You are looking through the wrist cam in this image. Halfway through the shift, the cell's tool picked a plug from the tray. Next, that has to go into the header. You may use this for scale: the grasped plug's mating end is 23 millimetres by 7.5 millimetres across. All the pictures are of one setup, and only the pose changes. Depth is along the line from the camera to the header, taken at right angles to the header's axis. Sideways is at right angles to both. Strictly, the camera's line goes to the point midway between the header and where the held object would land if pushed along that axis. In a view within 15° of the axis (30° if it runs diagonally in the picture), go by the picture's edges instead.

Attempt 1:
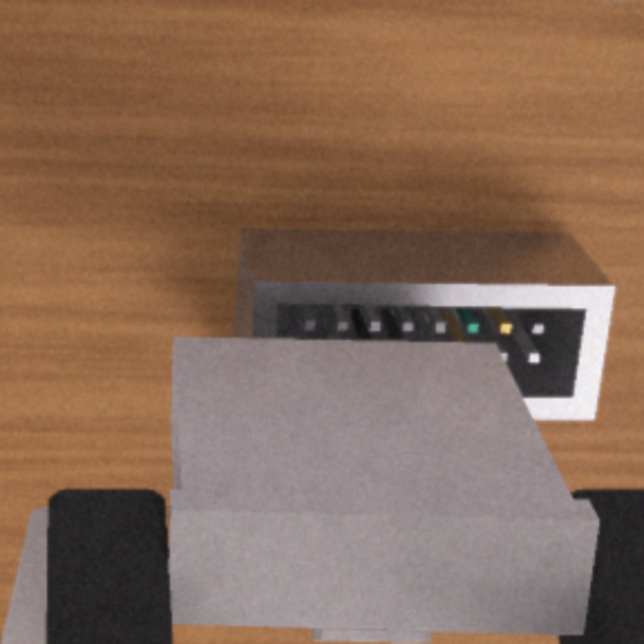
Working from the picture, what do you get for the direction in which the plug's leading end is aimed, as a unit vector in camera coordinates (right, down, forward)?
[0.04, -0.32, 0.95]

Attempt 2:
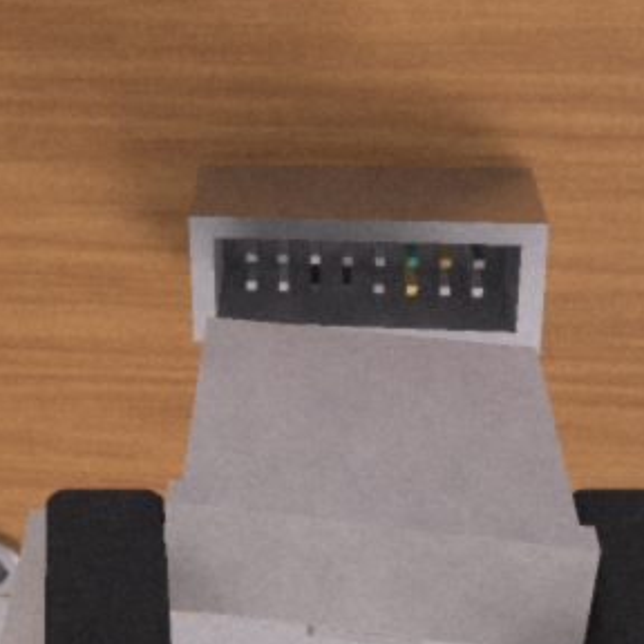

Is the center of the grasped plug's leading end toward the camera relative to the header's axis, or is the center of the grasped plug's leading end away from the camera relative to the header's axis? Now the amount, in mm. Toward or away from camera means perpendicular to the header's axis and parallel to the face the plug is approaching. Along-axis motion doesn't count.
2.0 mm away

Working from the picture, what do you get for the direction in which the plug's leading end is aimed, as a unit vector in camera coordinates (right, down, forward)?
[0.17, -0.38, 0.91]

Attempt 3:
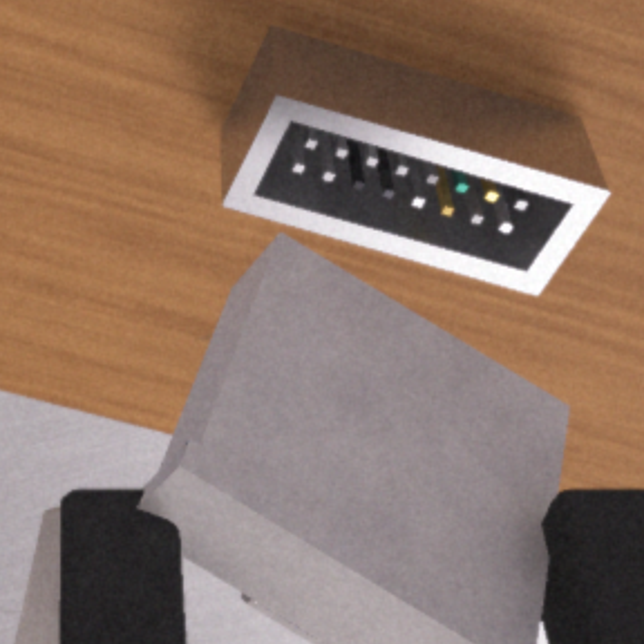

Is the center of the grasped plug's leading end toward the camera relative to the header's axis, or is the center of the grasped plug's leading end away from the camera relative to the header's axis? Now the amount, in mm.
1.5 mm away

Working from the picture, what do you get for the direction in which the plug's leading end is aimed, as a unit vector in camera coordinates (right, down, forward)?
[0.36, -0.59, 0.72]
